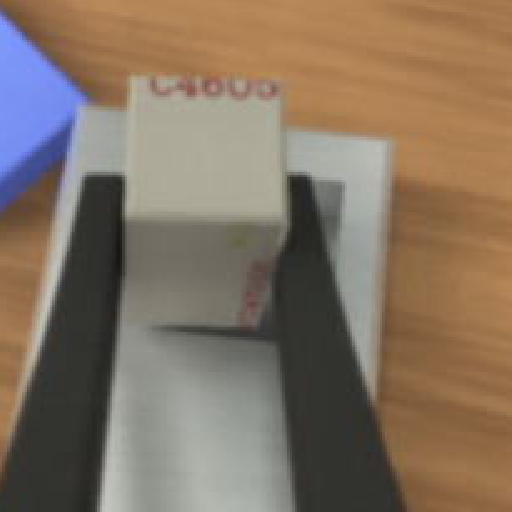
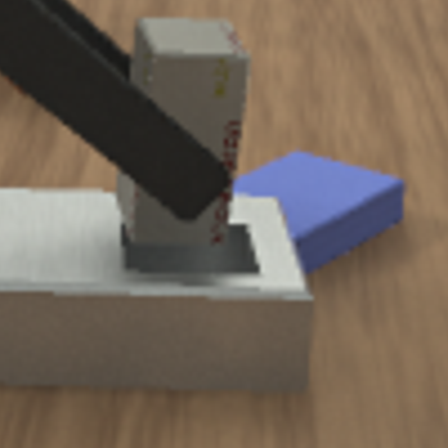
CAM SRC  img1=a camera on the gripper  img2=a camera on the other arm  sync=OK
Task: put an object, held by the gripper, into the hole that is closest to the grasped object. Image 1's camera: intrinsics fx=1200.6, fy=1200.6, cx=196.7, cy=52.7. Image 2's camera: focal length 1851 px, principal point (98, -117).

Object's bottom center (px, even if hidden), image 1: (190, 264)
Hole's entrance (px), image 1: (250, 253)
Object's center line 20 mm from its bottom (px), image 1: (199, 203)
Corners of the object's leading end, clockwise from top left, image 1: (133, 208), (248, 211), (251, 323), (129, 321)
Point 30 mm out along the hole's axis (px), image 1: (244, 167)
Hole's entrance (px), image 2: (188, 247)
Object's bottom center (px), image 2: (168, 223)
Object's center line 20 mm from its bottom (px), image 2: (182, 119)
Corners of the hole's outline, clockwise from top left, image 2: (119, 220), (247, 224), (261, 275), (124, 271)
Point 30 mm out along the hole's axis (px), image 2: (197, 79)
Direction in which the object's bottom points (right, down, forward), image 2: [-0.11, 0.95, 0.29]
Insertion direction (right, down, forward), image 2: [-0.04, 0.98, 0.19]
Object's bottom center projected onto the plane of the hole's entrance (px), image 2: (168, 230)
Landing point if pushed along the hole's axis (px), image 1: (191, 268)
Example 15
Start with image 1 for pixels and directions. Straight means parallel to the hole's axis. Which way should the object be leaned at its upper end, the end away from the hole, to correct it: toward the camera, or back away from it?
Toward the camera
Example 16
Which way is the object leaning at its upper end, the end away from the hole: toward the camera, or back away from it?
Back away from it
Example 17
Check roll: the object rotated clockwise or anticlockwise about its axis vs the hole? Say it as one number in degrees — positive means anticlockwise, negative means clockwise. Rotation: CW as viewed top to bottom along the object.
8
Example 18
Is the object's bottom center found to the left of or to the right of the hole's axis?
Left
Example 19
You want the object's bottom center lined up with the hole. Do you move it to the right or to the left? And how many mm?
8 mm right
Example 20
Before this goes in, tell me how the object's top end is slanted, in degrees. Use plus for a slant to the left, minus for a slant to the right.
-7°
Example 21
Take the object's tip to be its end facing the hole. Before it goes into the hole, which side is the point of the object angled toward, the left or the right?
It's angled toward the left.
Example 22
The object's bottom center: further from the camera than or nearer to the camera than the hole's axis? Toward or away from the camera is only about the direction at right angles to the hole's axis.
Nearer
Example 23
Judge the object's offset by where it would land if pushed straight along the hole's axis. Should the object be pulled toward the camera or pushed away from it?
pushed
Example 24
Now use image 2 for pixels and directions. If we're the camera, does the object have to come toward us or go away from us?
toward us
